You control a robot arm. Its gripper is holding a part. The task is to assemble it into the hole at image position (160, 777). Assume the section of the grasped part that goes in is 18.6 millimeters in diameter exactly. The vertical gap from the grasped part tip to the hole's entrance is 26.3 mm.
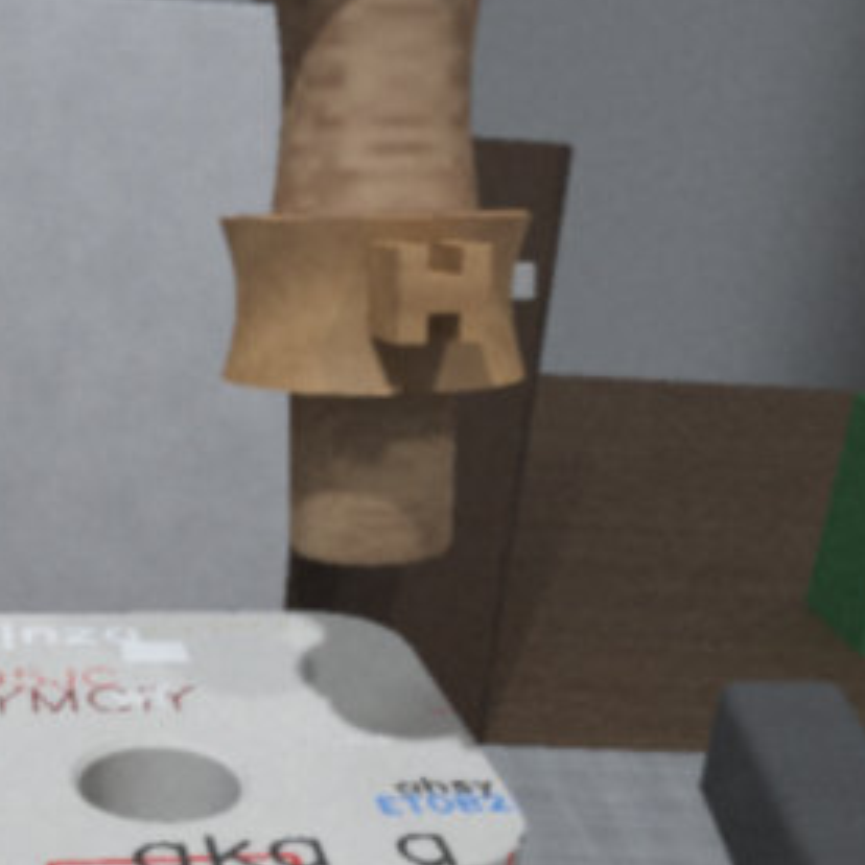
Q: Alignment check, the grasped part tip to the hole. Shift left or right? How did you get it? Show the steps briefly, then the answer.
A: Lower end at [369, 546], hole at [160, 777]
Gap along the axis ≈ 26.3 mm
Pushed straight in, it lands at [346, 749]
Its miss has a component of 183.2 px right
Scale that way ≈ 8.39 px/mm
Offset = 183.2 / 8.39 = 21.8 mm
So: Left
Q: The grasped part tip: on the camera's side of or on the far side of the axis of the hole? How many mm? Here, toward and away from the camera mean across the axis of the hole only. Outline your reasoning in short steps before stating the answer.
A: Lower end at [369, 546], hole at [160, 777]
Gap along the axis ≈ 26.3 mm
Pushed straight in, it lands at [346, 749]
Its miss has a component of 43.6 px away from the camera
Scale that way ≈ 3.94 px/mm
Offset = 43.6 / 3.94 = 11.1 mm
So: 11.1 mm to the far side
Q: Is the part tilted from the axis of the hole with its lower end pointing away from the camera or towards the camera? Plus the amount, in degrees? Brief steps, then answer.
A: If it were straight, the part would be seen about 71° from end-on
It's seen about 77° from end-on
Its top leans 77 - 71 = 6° away from the camera, so its lower end points towards the camera
So: 6° towards
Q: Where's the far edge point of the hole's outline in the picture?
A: [167, 740]
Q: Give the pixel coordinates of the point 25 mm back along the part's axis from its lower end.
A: [372, 324]
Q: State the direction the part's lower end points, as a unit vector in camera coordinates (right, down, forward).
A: [0.01, 0.95, 0.31]
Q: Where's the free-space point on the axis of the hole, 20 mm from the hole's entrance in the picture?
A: [168, 618]
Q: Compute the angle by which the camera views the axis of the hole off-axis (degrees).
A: 61
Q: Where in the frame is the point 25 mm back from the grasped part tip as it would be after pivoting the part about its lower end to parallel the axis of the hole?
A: [393, 328]
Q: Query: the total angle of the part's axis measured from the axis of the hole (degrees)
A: 8
